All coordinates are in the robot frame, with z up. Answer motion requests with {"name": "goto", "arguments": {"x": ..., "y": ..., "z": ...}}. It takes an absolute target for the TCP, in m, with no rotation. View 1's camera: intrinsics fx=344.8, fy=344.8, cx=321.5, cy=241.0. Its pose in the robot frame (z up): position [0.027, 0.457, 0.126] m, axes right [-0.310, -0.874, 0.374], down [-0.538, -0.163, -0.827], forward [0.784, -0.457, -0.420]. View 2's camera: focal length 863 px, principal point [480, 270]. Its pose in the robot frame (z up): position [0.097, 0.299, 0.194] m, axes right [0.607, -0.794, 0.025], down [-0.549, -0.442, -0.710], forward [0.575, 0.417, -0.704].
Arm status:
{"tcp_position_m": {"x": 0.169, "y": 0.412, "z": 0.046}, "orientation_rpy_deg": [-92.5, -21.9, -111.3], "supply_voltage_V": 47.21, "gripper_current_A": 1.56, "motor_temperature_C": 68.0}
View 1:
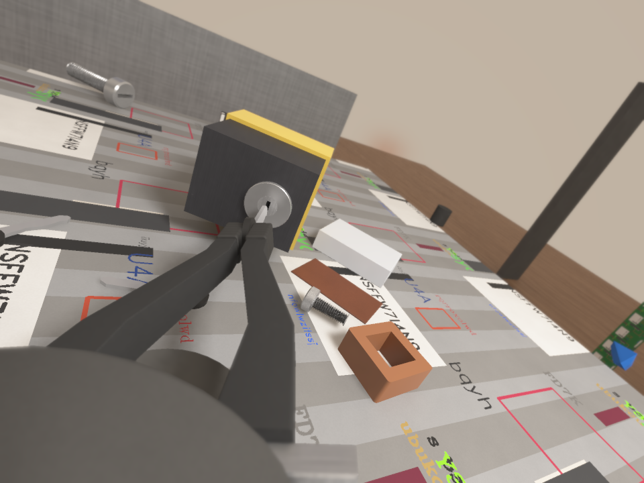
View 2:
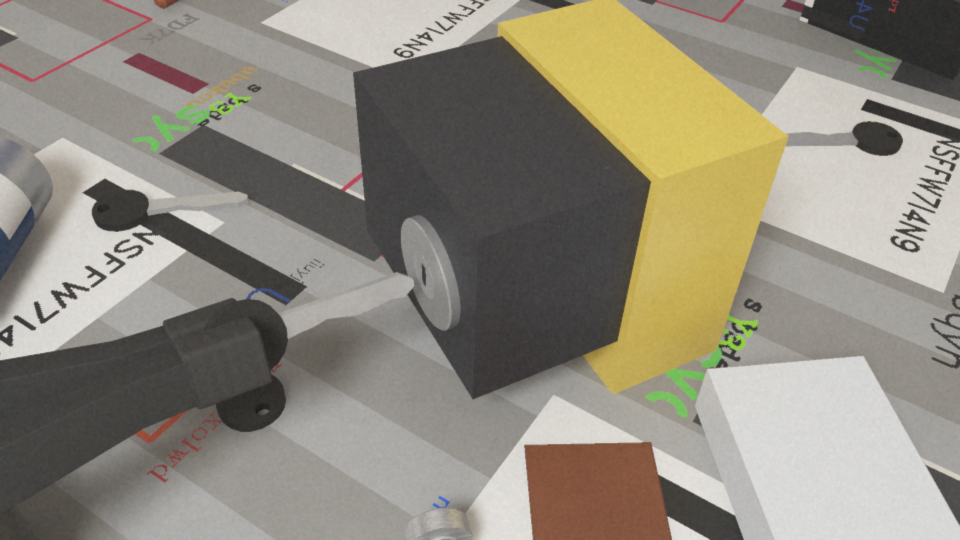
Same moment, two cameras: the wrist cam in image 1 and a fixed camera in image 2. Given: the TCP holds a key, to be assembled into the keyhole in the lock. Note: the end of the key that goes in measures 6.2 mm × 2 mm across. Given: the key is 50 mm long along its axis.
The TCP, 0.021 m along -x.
{"name": "goto", "arguments": {"x": 0.148, "y": 0.412, "z": 0.046}}
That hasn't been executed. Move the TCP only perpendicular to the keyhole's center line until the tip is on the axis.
{"name": "goto", "arguments": {"x": 0.169, "y": 0.412, "z": 0.047}}
